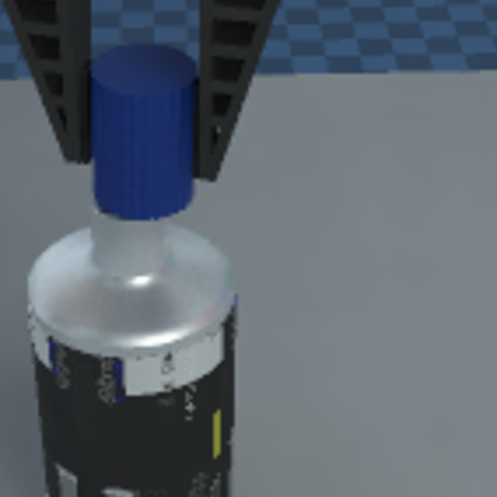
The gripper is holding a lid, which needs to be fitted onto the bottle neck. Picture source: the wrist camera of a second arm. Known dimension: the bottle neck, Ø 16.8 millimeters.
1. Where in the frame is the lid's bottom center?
(143, 191)
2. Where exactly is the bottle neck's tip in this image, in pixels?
(127, 196)
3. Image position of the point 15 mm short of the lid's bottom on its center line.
(143, 131)
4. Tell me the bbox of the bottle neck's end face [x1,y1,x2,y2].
[89, 175, 165, 218]
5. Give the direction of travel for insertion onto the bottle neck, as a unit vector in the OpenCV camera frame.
[0.02, 0.77, 0.64]
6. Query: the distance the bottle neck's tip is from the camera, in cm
31.9 cm
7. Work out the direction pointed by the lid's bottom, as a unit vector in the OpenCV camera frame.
[-0.02, 0.77, 0.63]
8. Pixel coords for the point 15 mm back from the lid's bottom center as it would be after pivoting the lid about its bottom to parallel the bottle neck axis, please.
(141, 131)
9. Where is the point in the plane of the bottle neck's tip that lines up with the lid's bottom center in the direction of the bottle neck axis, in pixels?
(143, 199)
